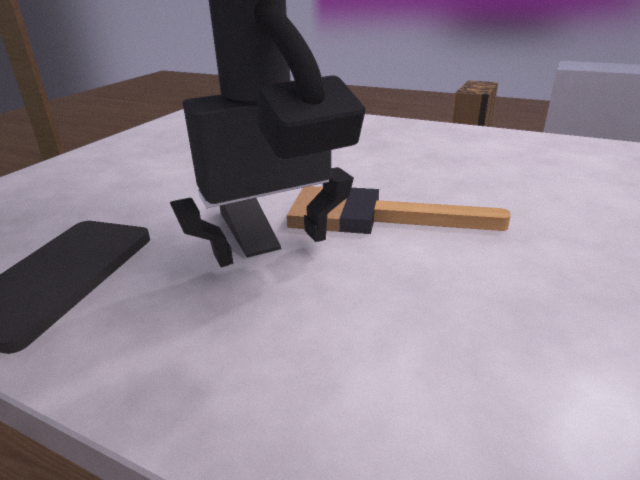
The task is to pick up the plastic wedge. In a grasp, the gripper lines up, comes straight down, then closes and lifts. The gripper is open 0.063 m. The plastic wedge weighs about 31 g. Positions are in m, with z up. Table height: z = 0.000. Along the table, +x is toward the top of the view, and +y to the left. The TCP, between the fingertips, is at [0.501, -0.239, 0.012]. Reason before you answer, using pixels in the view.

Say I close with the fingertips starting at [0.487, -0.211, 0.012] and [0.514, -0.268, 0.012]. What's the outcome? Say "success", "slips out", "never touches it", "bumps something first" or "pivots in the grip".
Open fingertips: [229, 257] and [309, 236]
Their height above the table: 0.012 m
Way in: clear.
Between the pads: nothing. They close 0.036 m to the side of it.
Answer: never touches it
